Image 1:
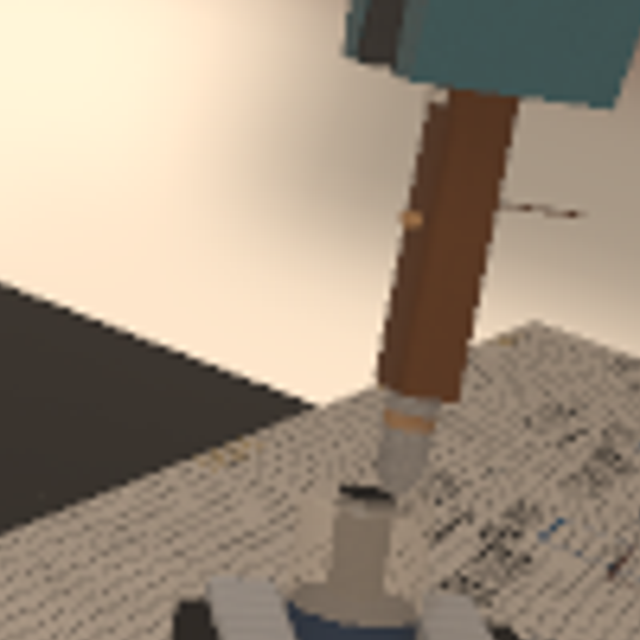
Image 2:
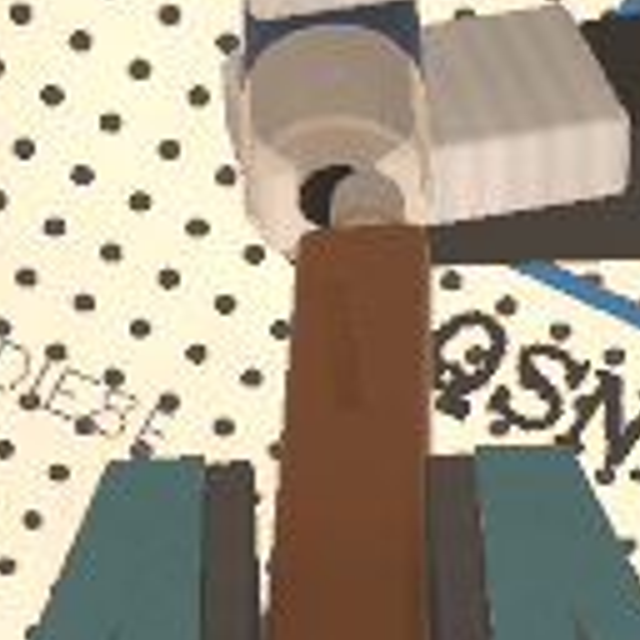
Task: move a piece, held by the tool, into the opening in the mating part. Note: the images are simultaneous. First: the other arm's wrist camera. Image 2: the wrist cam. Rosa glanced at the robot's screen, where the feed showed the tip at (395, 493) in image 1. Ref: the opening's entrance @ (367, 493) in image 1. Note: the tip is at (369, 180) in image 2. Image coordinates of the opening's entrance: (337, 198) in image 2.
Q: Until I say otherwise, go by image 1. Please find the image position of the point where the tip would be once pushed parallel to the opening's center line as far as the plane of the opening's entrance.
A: (394, 501)

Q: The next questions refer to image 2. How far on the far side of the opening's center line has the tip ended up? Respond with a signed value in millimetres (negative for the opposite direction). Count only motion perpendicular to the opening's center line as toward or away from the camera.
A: -1.6

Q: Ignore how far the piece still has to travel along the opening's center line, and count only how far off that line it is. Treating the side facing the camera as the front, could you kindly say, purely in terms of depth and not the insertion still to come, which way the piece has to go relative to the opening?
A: Toward the back

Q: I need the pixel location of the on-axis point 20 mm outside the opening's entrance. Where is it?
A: (346, 452)

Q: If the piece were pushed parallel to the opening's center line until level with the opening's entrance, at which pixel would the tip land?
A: (368, 172)

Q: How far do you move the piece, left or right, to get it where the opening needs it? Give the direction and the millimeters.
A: 1.7 mm left

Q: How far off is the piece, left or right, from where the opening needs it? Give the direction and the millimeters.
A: 1.7 mm right

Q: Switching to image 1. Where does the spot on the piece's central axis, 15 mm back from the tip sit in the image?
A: (433, 302)

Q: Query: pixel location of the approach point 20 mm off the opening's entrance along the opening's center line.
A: (401, 241)

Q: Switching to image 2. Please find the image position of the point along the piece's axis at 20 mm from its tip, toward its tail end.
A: (358, 410)

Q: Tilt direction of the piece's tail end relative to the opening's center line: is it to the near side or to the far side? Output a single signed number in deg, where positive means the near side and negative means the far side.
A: 4

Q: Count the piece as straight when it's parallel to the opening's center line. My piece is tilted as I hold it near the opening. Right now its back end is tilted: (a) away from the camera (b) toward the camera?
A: b

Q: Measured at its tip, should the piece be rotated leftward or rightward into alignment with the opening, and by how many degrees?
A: Leftward, 3°

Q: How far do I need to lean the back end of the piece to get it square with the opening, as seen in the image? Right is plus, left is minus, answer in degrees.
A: 3°

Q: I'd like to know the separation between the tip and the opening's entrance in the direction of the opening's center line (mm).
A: 0.7

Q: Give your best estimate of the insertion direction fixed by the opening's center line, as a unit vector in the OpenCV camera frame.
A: [-0.01, -0.60, 0.80]

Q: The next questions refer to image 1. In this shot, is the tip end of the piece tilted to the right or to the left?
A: It's tilted to the left.

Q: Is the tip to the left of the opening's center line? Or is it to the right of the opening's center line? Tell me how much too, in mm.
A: 2.0 mm right

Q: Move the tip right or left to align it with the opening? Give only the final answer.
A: Left
